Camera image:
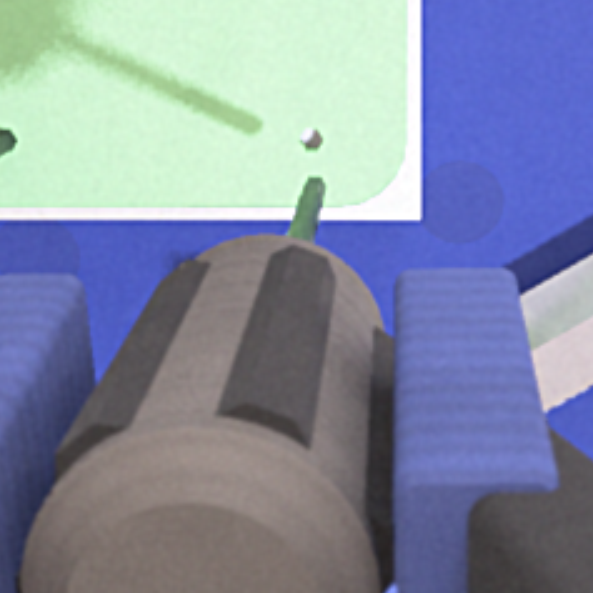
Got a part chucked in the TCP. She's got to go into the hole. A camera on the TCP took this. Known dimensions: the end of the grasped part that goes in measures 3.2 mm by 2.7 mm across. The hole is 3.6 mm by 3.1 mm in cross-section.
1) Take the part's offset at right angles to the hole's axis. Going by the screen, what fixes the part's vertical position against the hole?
Bring it higher
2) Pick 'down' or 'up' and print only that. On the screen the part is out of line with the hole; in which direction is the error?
down
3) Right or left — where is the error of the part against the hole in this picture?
Right
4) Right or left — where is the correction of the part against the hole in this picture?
Left
